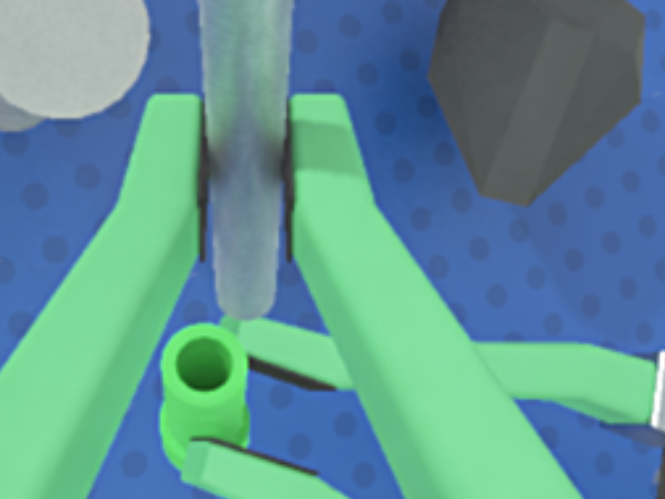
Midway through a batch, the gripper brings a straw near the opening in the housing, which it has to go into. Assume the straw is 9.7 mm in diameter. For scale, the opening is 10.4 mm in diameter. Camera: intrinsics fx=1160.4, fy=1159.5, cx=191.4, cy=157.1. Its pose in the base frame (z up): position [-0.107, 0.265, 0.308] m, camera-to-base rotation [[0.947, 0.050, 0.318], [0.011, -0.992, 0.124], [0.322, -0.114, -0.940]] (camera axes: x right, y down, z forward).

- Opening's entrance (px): (204, 364)
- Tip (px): (245, 293)
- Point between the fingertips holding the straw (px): (245, 126)
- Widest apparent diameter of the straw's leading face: 59 px
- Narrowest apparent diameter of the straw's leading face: 54 px
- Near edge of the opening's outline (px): (203, 392)
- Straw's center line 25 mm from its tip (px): (245, 229)
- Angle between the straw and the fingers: 62 degrees
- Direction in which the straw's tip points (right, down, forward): [0.04, 0.47, 0.88]
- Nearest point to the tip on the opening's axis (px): (204, 322)
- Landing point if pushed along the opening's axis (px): (242, 336)
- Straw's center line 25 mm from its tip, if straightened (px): (250, 225)

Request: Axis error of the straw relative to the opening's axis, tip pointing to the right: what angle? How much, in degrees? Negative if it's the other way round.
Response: 2

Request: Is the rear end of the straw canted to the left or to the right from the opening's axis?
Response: Left

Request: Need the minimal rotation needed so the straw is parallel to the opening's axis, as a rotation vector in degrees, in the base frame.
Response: [-1, 1, -1]

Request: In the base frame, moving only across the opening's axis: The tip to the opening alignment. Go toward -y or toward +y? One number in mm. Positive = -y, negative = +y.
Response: 4.9

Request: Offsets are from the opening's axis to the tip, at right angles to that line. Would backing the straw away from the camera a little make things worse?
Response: Yes

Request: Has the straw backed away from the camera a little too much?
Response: Yes

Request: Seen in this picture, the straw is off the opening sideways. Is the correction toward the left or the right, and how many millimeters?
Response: Toward the left, 6.7 mm

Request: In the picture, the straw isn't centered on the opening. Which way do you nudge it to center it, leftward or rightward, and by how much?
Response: Leftward, 6.7 mm

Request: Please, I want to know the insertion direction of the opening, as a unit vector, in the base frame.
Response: [0.31, -0.39, -0.87]

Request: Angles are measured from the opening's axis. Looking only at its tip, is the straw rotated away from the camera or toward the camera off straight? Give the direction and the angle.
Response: Away from the camera, 2°

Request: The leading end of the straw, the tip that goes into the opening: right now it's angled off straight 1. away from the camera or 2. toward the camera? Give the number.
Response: 1

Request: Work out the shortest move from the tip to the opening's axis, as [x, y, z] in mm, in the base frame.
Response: [-7.1, -4.9, -0.4]
